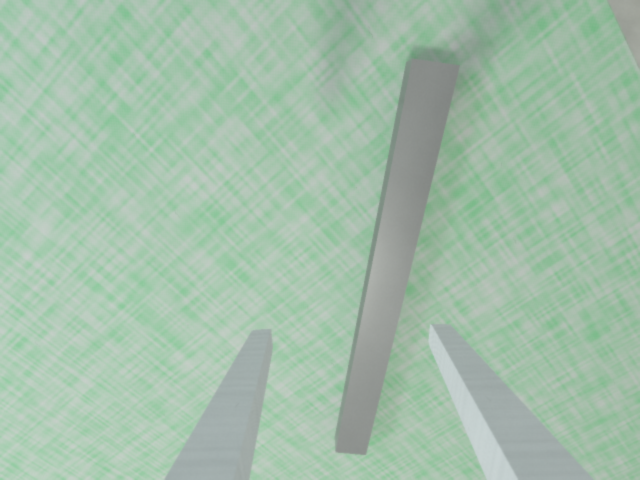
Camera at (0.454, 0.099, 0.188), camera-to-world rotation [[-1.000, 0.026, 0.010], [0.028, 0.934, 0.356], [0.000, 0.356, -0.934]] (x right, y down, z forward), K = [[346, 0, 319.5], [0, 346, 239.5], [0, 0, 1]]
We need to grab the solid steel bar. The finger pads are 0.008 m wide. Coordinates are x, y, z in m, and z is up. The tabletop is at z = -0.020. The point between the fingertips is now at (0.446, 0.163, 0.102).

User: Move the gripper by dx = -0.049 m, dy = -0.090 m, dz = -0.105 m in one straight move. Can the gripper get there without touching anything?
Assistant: Yes.
